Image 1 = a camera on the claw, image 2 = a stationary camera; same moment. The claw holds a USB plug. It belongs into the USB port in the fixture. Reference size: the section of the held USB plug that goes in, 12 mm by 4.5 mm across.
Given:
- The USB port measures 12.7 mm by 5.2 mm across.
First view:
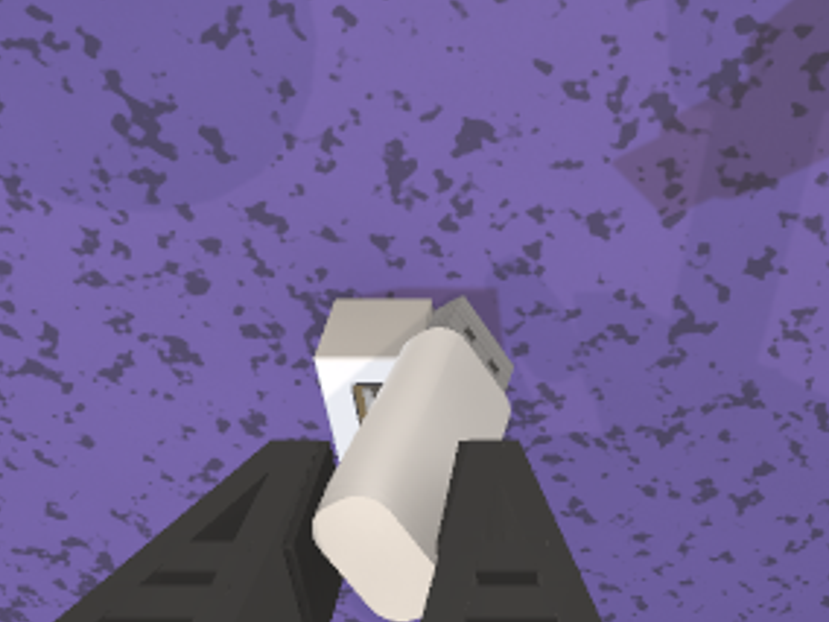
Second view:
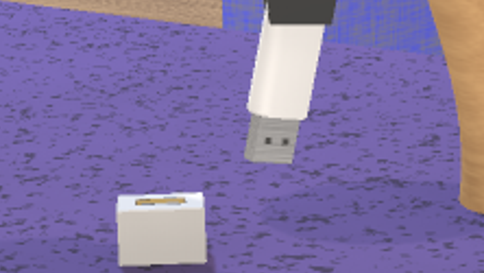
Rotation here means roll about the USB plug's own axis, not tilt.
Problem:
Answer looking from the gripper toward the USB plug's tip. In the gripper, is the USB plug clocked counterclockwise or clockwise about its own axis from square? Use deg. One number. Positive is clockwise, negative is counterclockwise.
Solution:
-30
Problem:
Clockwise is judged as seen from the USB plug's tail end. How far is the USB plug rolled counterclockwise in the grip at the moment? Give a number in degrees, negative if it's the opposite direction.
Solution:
30
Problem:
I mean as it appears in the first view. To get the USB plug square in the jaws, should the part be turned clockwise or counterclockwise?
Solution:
clockwise
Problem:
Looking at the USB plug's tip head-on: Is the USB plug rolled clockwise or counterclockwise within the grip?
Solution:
clockwise
